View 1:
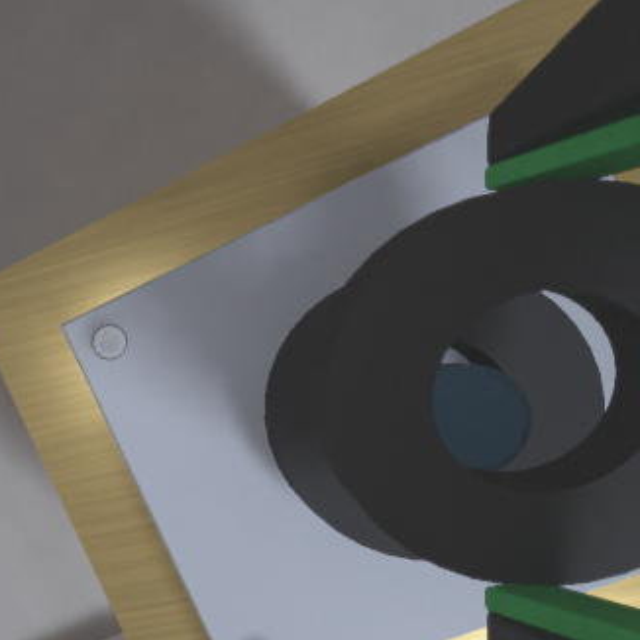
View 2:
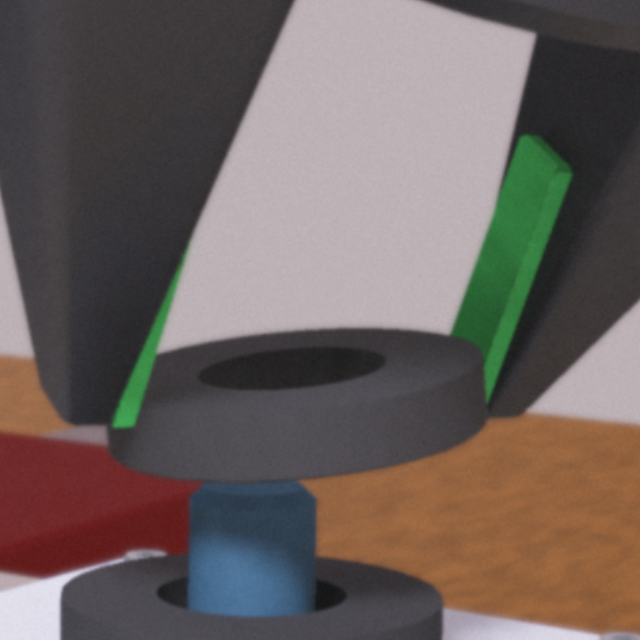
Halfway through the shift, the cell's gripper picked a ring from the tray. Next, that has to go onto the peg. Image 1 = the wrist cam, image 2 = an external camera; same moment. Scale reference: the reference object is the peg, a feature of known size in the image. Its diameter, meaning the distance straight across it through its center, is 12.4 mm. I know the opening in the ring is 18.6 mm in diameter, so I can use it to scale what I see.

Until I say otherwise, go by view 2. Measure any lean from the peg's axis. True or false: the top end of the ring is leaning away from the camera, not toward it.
False

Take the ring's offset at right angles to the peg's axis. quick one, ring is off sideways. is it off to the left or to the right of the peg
to the right

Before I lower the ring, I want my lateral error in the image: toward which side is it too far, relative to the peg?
The right.

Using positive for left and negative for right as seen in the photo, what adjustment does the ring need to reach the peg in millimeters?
+4.2 mm

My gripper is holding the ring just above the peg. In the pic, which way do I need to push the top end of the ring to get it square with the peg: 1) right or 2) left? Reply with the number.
1

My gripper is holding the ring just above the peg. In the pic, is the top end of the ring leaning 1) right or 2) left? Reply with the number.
2

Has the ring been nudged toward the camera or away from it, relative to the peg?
Away from it

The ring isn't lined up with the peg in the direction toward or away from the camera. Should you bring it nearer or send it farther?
Nearer
